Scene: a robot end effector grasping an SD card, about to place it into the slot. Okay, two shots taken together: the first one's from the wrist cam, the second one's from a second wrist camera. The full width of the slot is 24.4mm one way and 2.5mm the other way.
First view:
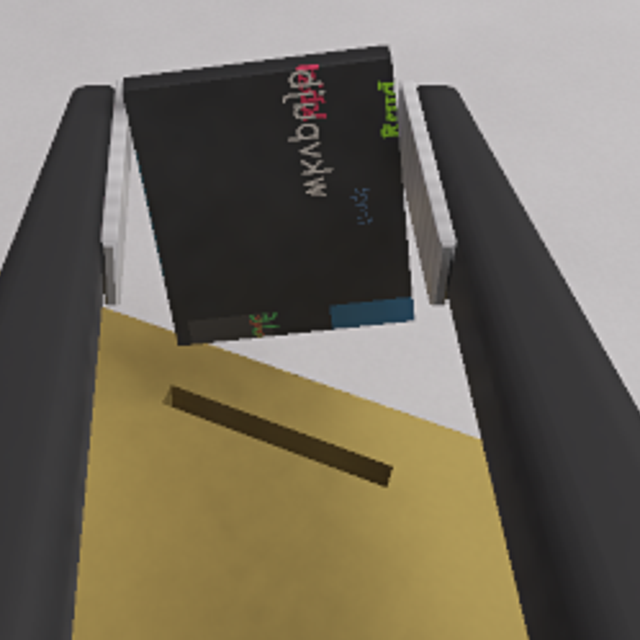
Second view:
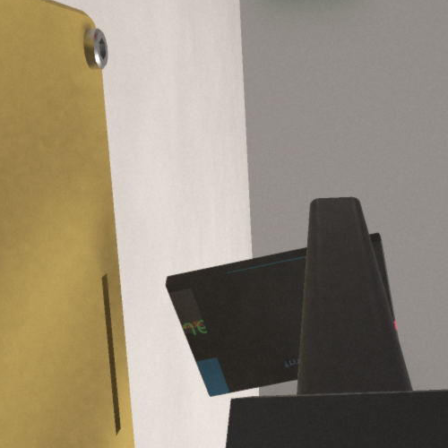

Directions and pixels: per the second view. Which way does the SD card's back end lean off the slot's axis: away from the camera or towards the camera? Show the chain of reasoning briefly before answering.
If it were straight, the SD card would be seen about 79° from end-on
It's seen about 76° from end-on
Its back end leans 79 - 76 = 3° towards the camera, so its leading end points away from the camera
Final answer: Towards

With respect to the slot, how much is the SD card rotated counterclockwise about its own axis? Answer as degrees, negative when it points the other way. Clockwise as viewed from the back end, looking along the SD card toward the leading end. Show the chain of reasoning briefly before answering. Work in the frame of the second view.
Across its leading end, its midline runs from (165, 280) to (209, 392)
Matched to the slot, that would run from (170, 266) to (206, 411)
So it's rolled about 23° counterclockwise
Final answer: 23

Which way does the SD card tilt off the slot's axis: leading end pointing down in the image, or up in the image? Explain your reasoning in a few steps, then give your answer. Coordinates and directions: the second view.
Leading end at (188, 339)
30 mm back along its center line: (378, 301)
If it were straight, that would be at (382, 332)
The difference has a component of 30.7 px up in the image
At about 6.63 px/mm, that's 30.7 / 6.63 = 4.6 mm
Its back end leans asin(4.6 / 30) = 9° that way, so its leading end points down in the image
Final answer: Down

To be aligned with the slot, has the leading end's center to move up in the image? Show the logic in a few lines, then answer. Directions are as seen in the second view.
Leading end at (188, 339), slot at (111, 355)
Gap along the axis ≈ 10.6 mm
Pushed straight in, it lands at (120, 342)
Its miss has a component of 12.3 px up in the image
Scale that way ≈ 6.76 px/mm
Offset = 12.3 / 6.76 = 1.8 mm
Final answer: No

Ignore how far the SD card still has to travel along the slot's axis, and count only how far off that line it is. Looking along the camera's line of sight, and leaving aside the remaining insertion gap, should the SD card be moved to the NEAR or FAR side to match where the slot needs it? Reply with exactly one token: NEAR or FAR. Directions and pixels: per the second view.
NEAR

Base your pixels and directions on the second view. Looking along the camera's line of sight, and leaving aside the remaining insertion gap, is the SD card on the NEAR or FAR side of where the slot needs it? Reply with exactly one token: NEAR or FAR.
FAR

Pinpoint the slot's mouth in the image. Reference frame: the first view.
(274, 434)

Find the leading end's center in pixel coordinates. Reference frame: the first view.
(295, 327)

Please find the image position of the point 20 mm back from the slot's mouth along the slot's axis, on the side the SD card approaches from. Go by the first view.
(282, 299)

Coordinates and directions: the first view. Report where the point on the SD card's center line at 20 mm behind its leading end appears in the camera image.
(271, 172)

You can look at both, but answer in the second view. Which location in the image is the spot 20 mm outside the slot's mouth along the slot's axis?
(246, 349)

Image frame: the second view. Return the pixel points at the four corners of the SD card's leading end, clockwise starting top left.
(166, 276), (209, 387), (209, 397), (164, 285)

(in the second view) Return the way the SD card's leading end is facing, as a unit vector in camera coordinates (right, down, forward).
[-0.98, 0.21, 0.05]

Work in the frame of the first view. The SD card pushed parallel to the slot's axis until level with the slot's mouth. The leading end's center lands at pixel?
(290, 394)
